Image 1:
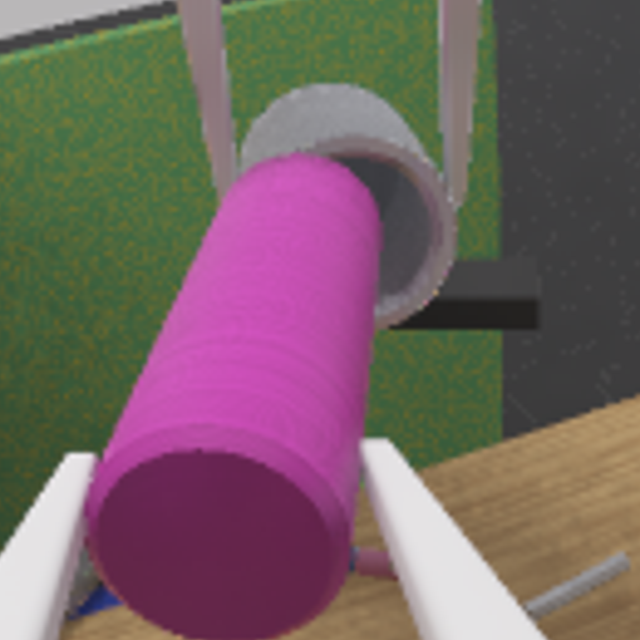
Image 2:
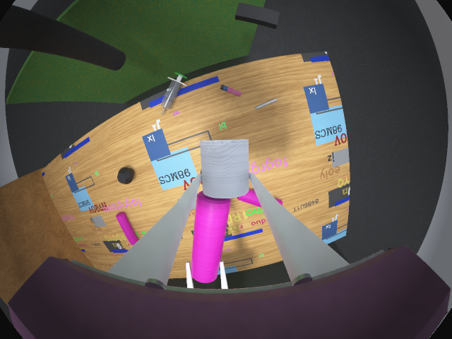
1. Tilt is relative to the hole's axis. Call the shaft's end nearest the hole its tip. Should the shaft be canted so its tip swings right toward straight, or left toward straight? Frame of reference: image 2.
Left

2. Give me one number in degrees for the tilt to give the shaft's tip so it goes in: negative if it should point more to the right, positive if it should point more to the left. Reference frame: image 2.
+10.0°

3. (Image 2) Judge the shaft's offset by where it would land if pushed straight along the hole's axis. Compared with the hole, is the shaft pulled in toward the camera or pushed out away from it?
Pulled in

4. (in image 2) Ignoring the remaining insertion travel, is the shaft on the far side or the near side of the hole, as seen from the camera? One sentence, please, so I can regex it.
It is on the near side.

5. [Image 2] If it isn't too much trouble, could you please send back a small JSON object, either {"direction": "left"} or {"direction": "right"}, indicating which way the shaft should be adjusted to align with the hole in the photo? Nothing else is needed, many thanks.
{"direction": "right"}

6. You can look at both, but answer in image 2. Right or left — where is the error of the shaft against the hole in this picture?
Left
